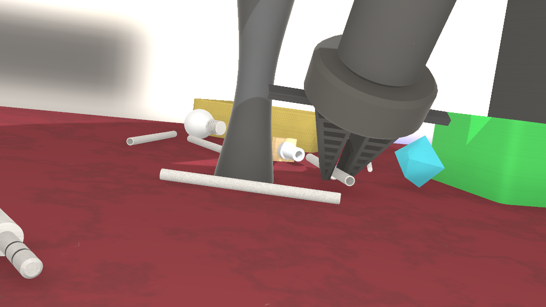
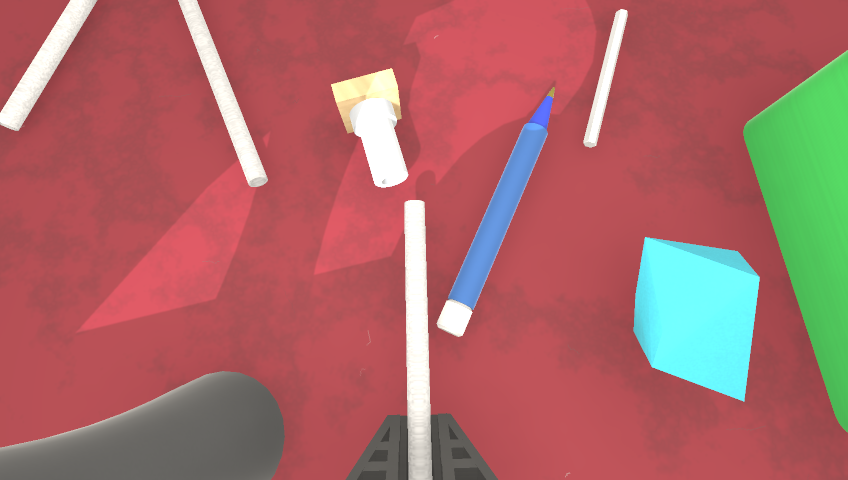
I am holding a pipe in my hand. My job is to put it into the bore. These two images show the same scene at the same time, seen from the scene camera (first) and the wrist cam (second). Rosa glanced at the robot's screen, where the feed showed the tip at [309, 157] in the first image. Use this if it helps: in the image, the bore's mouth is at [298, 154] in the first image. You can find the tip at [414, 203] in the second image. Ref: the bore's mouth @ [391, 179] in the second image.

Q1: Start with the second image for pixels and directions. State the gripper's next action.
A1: Tilt the pipe's tail end 15° right, pivoting on its tip. Move the pipe 5.4 mm left. Then slide it straight in.
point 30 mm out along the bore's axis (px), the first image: [314, 160]
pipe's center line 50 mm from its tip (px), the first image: [324, 165]
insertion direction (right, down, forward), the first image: [-0.42, -0.16, 0.90]
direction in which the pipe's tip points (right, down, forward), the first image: [-0.17, -0.13, 0.98]
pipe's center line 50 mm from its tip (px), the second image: [417, 346]
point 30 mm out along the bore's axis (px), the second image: [414, 257]
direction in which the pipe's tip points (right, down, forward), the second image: [-0.03, -0.96, 0.26]
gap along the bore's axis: 11.0 mm
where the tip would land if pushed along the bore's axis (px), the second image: [406, 176]
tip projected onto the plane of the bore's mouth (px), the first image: [304, 155]

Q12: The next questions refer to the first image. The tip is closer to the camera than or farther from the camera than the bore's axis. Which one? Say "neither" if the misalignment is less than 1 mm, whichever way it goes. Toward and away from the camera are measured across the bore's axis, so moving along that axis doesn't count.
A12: farther

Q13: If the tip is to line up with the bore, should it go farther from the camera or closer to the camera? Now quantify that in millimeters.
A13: closer, 5.3 mm
